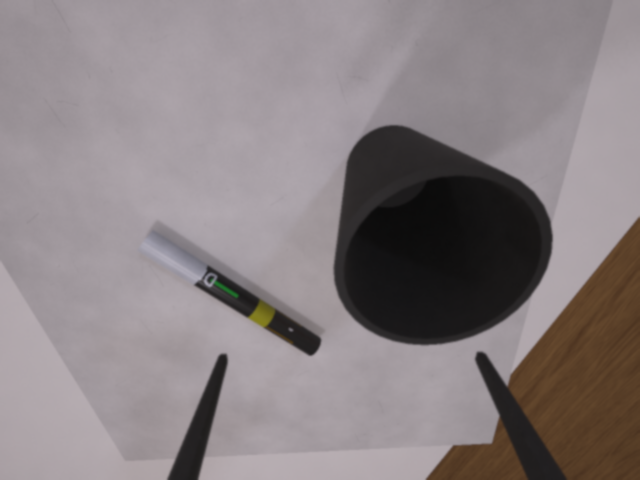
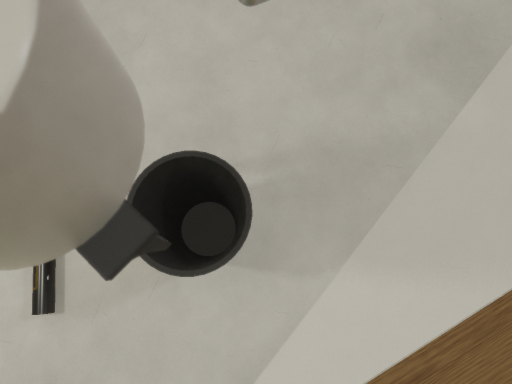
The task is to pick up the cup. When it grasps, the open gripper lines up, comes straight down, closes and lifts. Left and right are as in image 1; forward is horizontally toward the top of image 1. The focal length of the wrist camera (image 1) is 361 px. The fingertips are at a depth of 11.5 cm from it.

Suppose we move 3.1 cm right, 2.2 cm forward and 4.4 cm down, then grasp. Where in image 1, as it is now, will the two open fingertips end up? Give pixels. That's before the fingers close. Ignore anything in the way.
(323, 229) and (523, 228)

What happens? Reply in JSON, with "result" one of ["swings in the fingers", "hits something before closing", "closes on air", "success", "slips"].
{"result": "success"}

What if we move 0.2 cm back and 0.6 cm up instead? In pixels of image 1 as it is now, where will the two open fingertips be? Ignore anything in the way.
(224, 376) and (481, 374)

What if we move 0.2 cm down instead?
(228, 352) and (473, 350)

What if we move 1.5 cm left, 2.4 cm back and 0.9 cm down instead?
(200, 383) and (412, 381)

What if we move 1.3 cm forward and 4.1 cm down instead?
(246, 254) and (443, 253)

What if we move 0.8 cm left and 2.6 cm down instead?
(222, 303) and (429, 301)

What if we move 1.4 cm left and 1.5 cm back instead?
(191, 388) and (424, 386)

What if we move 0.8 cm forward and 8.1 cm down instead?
(260, 220) and (418, 219)
